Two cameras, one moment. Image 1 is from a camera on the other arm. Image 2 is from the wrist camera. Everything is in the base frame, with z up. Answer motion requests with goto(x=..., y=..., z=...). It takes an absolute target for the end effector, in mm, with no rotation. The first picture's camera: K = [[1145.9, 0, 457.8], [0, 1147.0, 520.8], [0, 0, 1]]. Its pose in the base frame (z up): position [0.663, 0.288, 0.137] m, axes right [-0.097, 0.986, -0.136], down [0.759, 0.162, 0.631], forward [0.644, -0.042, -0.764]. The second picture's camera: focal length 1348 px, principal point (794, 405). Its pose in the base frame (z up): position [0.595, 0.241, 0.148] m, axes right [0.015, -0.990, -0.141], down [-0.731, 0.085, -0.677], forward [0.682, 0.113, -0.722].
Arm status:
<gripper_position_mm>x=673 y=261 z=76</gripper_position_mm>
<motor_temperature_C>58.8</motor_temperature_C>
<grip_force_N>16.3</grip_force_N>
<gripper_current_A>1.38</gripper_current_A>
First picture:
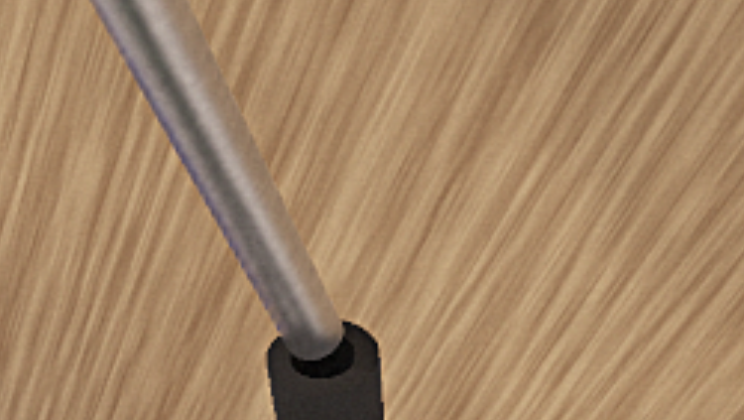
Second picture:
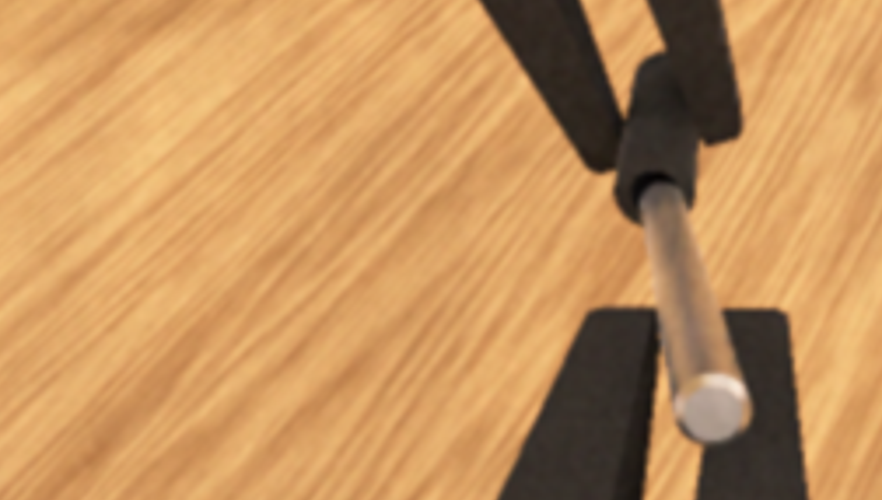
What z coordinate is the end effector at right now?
76

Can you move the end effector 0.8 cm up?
goto(x=673, y=261, z=84)
